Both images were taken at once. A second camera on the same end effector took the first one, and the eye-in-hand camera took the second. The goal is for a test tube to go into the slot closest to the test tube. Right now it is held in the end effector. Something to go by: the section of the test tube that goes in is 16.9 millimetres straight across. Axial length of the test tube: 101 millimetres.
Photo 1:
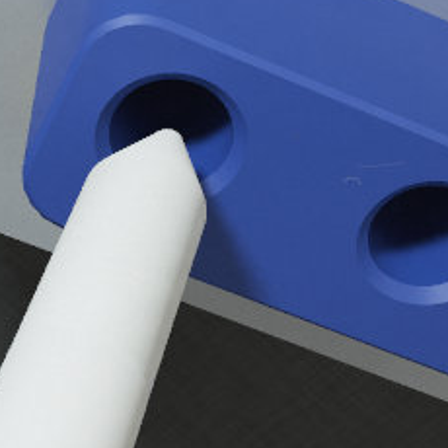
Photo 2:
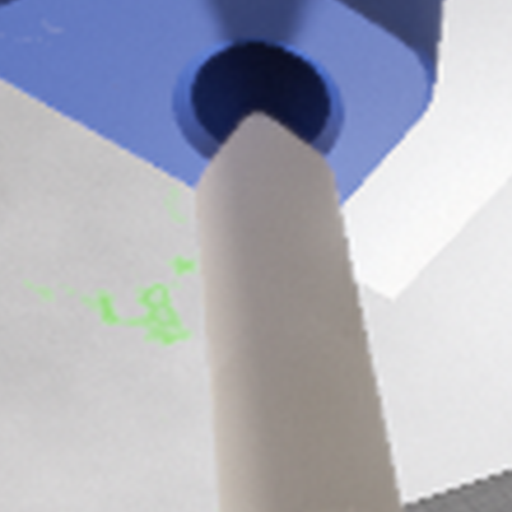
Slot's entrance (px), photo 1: [171, 141]
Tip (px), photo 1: [168, 141]
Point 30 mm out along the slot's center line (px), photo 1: [172, 260]
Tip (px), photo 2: [257, 127]
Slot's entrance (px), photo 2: [258, 109]
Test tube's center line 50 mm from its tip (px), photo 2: [294, 390]
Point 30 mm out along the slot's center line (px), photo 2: [219, 258]
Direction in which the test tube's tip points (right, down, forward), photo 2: [-0.25, -0.50, 0.83]
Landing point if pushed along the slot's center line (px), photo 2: [260, 117]
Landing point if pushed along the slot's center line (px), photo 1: [168, 133]
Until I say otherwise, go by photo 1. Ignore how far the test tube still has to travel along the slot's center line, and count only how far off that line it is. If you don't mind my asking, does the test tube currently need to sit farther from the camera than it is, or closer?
farther
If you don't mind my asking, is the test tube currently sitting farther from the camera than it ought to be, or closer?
closer
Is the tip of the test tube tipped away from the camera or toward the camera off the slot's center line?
Toward
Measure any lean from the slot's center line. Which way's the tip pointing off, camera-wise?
Toward the camera.
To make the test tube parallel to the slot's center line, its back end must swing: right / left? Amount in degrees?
Right, 12°
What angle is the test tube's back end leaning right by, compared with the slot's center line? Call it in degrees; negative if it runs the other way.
-12
